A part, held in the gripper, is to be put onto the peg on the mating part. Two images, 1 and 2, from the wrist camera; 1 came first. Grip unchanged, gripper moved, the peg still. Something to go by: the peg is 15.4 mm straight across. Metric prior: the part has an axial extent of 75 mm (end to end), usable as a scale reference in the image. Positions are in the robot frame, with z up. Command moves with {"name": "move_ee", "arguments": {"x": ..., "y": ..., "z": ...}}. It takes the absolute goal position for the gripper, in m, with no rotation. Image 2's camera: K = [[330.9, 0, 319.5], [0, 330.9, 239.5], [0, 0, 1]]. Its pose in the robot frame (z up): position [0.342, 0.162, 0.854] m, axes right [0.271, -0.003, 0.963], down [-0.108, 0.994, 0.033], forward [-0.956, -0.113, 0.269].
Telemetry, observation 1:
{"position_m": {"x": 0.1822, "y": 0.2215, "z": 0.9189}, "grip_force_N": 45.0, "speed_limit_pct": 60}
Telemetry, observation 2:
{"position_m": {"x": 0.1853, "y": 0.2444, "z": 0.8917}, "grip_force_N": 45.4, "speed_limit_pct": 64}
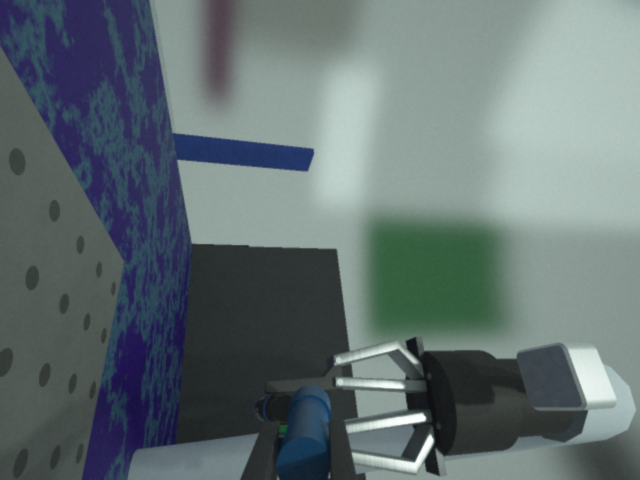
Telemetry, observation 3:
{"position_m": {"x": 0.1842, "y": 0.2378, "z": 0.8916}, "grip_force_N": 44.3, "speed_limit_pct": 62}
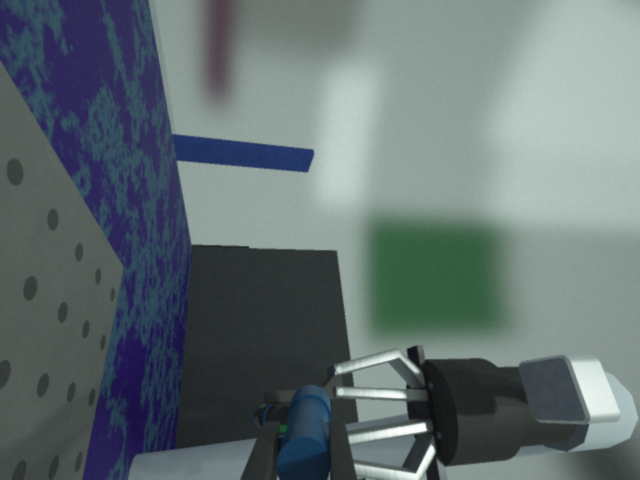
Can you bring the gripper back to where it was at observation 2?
{"name": "move_ee", "arguments": {"x": 0.1853, "y": 0.2444, "z": 0.8917}}
